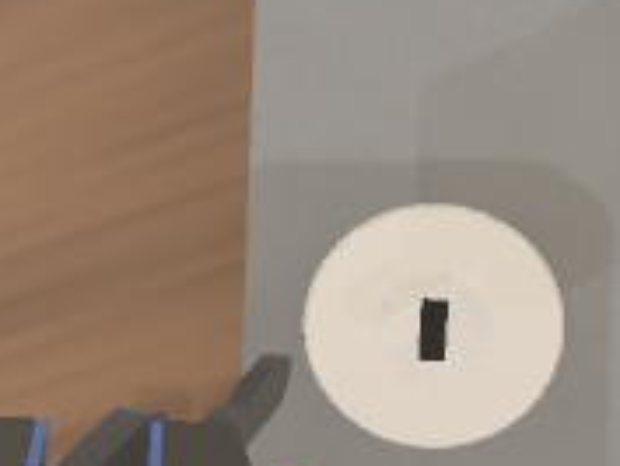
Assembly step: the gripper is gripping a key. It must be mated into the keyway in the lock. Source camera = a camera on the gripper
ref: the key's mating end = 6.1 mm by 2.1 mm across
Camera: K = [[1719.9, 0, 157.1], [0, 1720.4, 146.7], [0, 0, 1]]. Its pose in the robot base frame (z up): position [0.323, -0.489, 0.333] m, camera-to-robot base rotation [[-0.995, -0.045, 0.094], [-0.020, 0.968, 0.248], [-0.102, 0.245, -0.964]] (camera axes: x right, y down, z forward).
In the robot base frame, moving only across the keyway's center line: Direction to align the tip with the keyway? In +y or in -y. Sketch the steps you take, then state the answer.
Move right ≈ 15.4 mm, along [-1.00, -0.08, 0.00]
Move away from the camera ≈ 0.5 mm, along [-0.08, 1.00, 0.00]
y: 15.4 × -0.08 + 0.5 × 1.0 = -0.7 mm
=> -y
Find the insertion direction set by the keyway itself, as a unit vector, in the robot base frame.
[0.00, 0.00, -1.00]
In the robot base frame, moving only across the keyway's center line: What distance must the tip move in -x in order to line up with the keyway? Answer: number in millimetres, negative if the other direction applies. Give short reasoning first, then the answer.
Move right ≈ 15.4 mm, along [-1.00, -0.08, 0.00]
Move away from the camera ≈ 0.5 mm, along [-0.08, 1.00, 0.00]
x: 15.4 × -1.0 + 0.5 × -0.08 = -15.4 mm
=> 15.4
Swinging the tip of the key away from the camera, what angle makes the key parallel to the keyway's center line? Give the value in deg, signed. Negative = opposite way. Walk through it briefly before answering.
Tip at (281, 363)
10 mm back along its center line: (248, 401)
If it were straight, that would be at (278, 402)
The difference has a component of 0.5 px away from the camera
At about 9.96 px/mm, that's 0.5 / 9.96 = 0.1 mm
Its back end leans asin(0.1 / 10) = 1° that way, so its tip points toward the camera
=> 1
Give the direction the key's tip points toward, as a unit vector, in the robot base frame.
[-0.28, -0.03, -0.96]
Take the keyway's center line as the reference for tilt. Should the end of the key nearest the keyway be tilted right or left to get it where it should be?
left
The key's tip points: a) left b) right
b
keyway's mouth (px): (433, 329)
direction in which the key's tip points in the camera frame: [0.38, -0.25, 0.89]
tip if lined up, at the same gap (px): (438, 364)
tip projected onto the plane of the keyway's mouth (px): (284, 328)
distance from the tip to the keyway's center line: 15.4 mm
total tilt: 16 degrees
